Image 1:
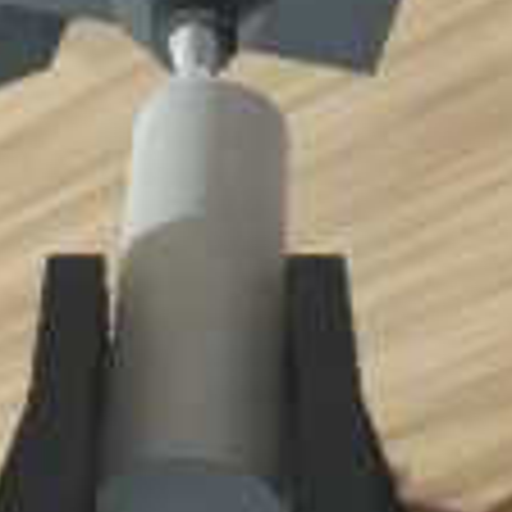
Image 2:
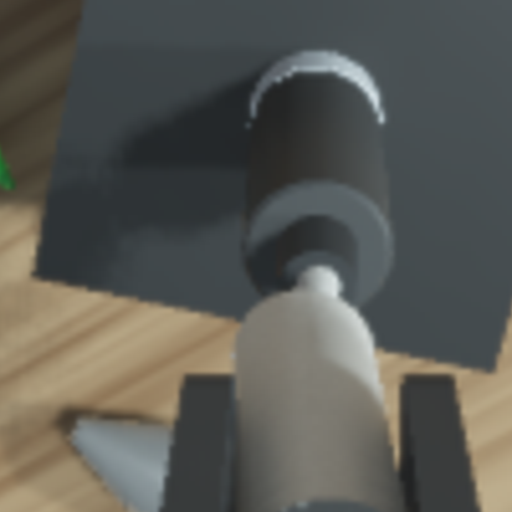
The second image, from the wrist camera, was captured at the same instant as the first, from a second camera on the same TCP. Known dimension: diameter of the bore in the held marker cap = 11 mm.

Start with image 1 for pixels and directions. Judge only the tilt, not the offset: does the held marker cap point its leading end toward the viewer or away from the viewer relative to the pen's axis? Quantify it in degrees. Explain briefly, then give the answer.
If it were straight, the held marker cap would be seen about 37° from end-on
It's seen about 41° from end-on
Its rear end leans 41 - 37 = 4° away from the viewer, so its leading end points toward the viewer
Answer: Toward, 4°
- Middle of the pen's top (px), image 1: (194, 77)
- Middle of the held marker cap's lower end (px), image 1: (212, 136)
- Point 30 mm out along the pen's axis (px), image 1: (194, 282)
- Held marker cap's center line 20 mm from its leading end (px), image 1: (202, 293)
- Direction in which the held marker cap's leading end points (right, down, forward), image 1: [0.05, -0.71, 0.70]
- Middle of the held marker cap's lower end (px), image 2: (302, 355)
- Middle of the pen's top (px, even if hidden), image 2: (318, 311)
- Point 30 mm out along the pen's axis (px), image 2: (320, 465)
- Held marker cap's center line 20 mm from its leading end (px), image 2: (312, 446)
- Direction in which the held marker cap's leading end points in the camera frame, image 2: [-0.02, -0.22, 0.97]
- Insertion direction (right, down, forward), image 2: [0.03, -0.30, 0.95]
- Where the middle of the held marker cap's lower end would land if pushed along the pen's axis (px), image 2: (302, 310)
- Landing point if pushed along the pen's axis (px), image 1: (211, 77)

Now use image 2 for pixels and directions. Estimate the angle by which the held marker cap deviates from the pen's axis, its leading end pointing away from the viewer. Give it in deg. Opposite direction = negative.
5
